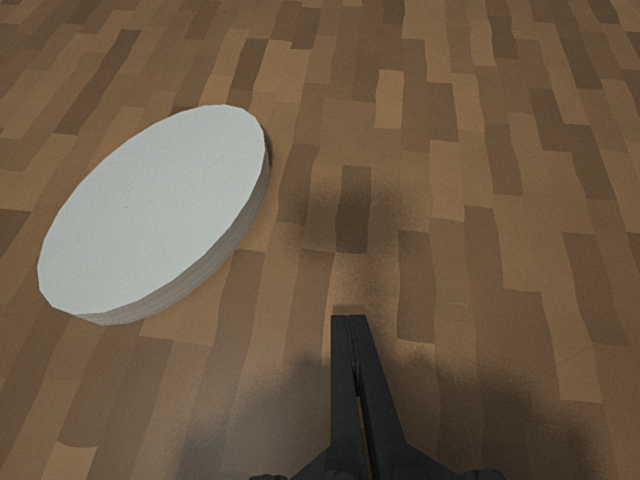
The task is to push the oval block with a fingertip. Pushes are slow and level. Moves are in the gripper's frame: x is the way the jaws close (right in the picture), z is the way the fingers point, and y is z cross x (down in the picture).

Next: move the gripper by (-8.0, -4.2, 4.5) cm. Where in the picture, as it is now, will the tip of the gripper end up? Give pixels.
(166, 198)

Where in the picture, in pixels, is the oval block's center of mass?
(170, 202)

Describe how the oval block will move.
It slides along with almost no turn.
